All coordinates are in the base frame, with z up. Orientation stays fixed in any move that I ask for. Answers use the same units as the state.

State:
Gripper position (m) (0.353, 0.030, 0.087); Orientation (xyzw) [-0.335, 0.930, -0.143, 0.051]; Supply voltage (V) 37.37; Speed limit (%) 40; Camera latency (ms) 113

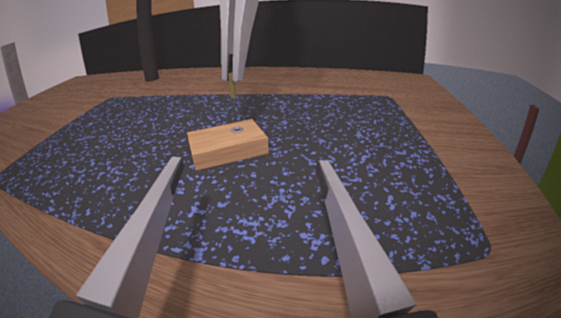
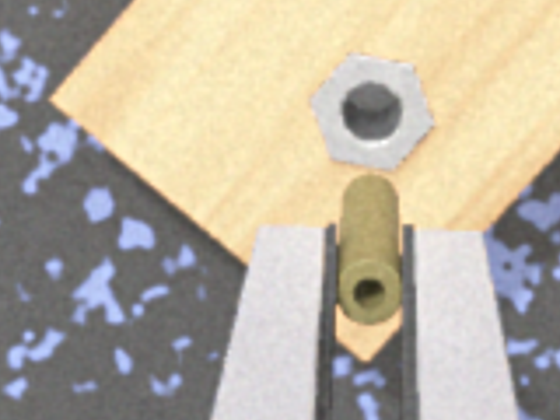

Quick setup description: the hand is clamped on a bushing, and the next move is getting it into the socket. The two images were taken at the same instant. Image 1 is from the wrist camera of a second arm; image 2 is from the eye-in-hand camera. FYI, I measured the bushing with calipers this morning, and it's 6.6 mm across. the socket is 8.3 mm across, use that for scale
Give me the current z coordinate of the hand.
0.087
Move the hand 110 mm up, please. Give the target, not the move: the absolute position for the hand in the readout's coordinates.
(0.353, 0.030, 0.197)
